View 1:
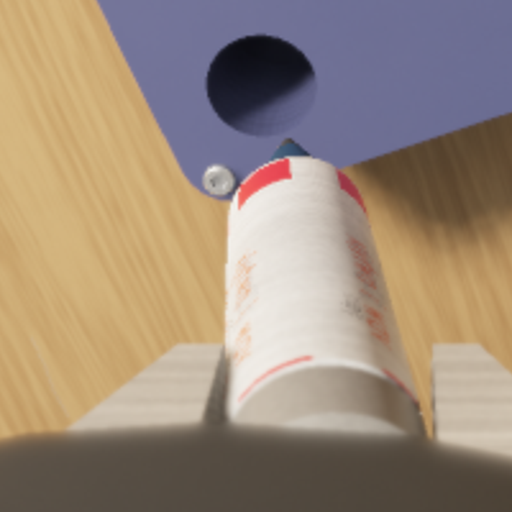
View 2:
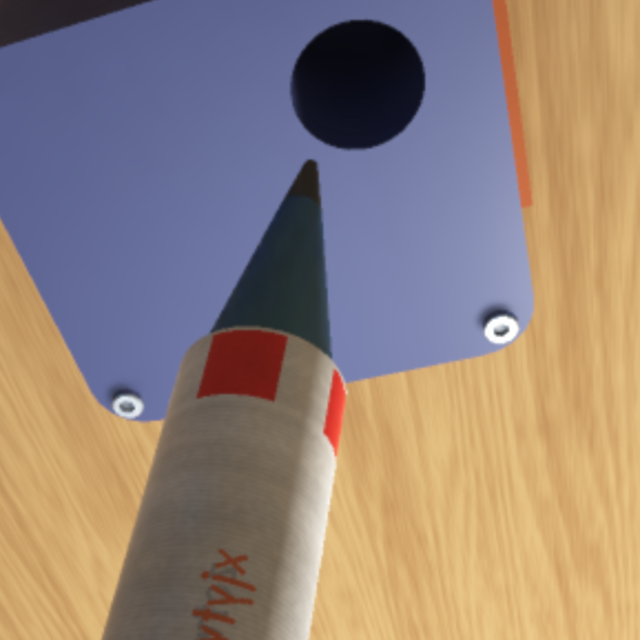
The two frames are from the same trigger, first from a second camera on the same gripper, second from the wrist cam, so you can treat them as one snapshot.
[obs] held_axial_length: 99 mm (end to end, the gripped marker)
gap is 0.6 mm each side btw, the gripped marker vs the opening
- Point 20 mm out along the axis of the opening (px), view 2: (361, 160)
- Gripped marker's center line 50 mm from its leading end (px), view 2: (233, 516)
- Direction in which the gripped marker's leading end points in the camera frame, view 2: [0.18, -0.79, 0.58]
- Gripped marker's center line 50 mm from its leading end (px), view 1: (303, 270)
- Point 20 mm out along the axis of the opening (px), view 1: (248, 141)

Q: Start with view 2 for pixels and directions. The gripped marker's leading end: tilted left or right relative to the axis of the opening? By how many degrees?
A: Right, 8°

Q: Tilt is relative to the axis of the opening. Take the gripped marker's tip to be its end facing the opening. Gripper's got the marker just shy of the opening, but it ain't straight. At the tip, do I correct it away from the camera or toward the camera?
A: Away

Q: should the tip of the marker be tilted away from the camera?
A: yes
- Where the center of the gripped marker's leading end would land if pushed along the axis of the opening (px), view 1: (298, 84)
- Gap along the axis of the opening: 22 mm

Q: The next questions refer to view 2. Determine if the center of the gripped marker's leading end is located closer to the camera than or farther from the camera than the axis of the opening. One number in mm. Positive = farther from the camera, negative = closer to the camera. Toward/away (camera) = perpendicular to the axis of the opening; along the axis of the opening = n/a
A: -1

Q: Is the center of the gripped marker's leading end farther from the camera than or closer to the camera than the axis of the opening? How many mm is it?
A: Closer, 1 mm
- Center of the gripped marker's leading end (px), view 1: (288, 143)
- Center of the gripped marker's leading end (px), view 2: (310, 165)
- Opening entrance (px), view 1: (261, 86)
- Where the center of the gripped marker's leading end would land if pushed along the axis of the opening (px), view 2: (312, 86)
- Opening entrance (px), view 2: (357, 87)
